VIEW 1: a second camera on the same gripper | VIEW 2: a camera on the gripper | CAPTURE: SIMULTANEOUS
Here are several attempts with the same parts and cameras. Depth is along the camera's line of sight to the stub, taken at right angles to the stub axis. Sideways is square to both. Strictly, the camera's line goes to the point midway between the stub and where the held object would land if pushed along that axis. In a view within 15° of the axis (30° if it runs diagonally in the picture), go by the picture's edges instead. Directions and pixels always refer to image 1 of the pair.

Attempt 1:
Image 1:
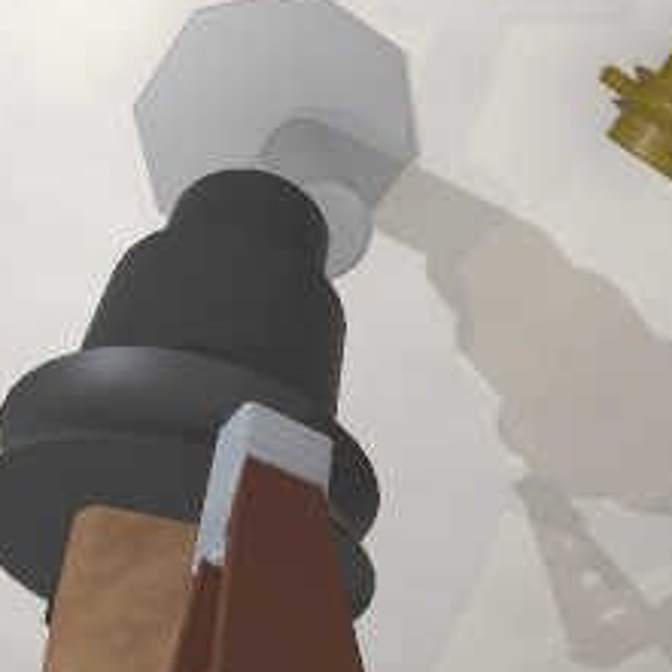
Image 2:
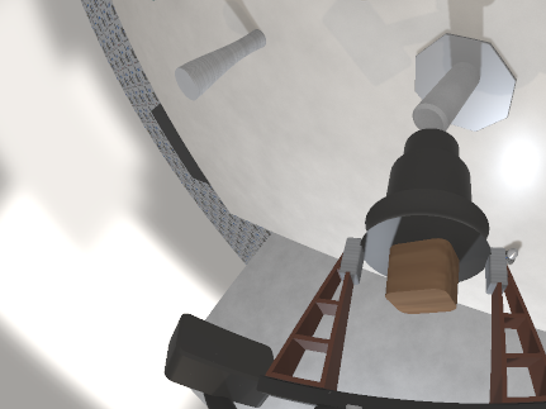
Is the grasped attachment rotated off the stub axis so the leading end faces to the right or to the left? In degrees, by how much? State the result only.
Right, 13°

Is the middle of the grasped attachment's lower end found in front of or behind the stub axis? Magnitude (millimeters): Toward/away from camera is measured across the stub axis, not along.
In front, 4 mm
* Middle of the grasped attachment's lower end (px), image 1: (249, 236)
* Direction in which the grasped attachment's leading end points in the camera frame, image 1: [-0.03, -0.75, 0.66]

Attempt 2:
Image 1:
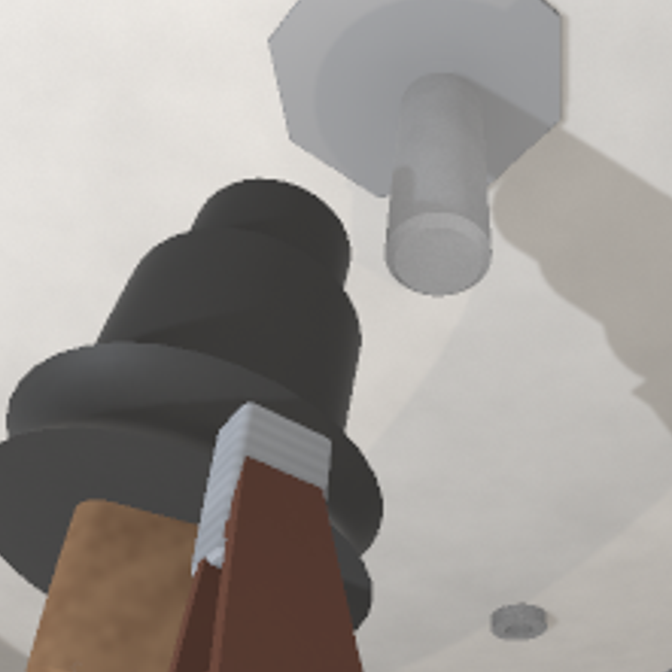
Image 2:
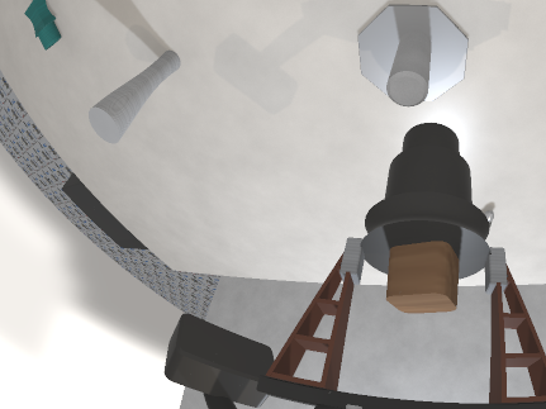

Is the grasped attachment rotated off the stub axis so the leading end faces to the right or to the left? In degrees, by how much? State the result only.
Right, 4°

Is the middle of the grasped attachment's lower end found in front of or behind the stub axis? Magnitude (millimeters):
In front, 2 mm
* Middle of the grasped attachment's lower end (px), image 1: (271, 247)
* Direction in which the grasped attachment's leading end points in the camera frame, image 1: [0.03, -0.73, 0.69]

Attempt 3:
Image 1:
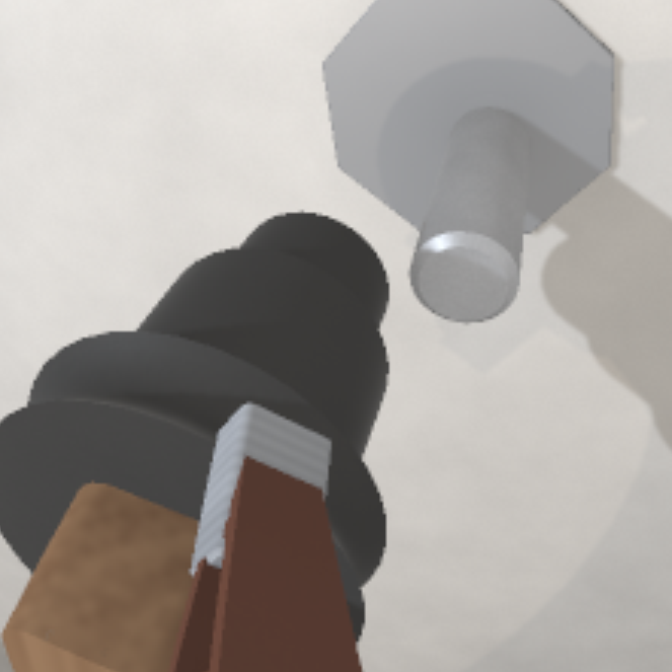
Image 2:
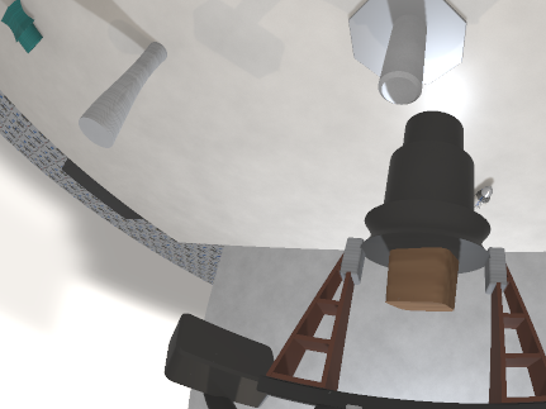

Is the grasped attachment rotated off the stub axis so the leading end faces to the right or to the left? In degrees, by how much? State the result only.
Right, 3°
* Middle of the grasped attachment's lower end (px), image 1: (312, 282)
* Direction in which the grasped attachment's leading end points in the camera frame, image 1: [0.14, -0.63, 0.76]

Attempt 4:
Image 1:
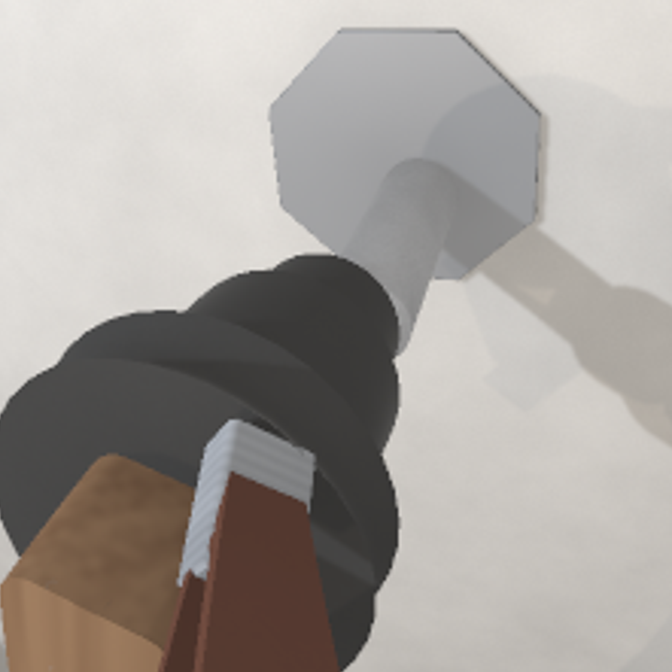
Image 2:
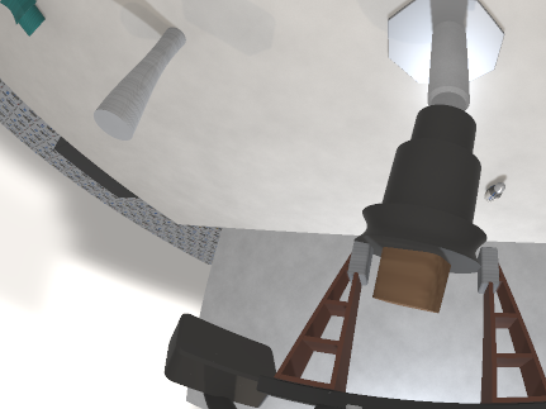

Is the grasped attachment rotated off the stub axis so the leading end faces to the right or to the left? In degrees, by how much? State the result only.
Right, 5°

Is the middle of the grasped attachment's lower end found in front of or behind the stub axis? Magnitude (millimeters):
In front, 2 mm
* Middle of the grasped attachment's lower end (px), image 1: (324, 326)
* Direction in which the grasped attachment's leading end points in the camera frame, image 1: [0.13, -0.49, 0.86]
